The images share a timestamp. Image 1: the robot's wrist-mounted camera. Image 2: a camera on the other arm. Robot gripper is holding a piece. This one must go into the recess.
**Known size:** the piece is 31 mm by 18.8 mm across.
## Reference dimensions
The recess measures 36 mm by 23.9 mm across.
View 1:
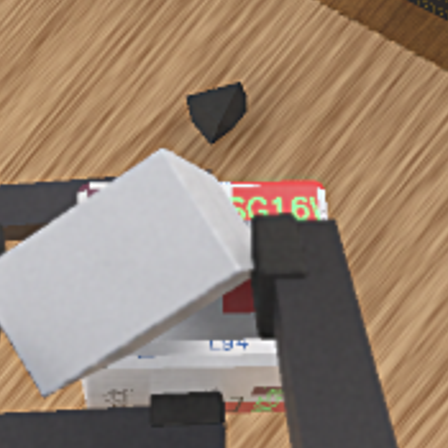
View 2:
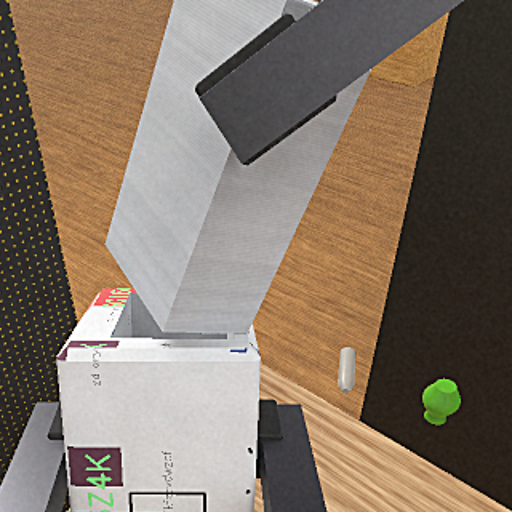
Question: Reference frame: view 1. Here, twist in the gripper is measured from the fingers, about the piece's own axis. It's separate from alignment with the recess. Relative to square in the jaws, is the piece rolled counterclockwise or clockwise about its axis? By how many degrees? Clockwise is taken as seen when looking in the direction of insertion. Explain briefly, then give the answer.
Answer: Across its tip, its midline runs from (145, 223) to (200, 309)
Square in the fingers, that would run from (170, 214) to (174, 317)
So it's rolled about 31° counterclockwise
=> Counterclockwise, 31°

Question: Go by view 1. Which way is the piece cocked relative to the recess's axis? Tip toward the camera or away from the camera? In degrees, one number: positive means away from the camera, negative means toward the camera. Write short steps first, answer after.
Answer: Tip at (172, 266)
50 mm back along its center line: (109, 273)
If it were straight, that would be at (187, 145)
The difference has a component of 127.9 px toward the camera
At about 6.83 px/mm, that's 127.9 / 6.83 = 18.7 mm
Its back end leans asin(18.7 / 50) = 22° that way, so its tip points away from the camera
=> 22

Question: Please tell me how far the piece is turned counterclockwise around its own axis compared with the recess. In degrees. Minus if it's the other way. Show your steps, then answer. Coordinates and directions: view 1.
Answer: Across its tip, its midline runs from (145, 223) to (200, 309)
Matched to the recess, that would run from (169, 214) to (175, 317)
So it's rolled about 30° counterclockwise
=> 30
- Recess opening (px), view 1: (210, 279)
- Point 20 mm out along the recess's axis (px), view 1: (219, 241)
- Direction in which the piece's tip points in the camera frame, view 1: [0.18, 0.04, 0.98]
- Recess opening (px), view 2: (175, 312)
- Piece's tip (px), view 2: (172, 288)
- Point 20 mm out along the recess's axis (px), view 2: (174, 218)
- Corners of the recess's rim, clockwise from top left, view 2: (130, 292), (228, 292), (234, 339), (109, 338)
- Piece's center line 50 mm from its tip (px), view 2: (272, 18)
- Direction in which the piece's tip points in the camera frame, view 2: [-0.33, 0.76, 0.56]
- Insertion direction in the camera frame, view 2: [0.00, 0.92, 0.38]
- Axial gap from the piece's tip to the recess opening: 7.2 mm
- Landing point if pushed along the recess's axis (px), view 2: (173, 322)
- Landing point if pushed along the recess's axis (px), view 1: (171, 278)
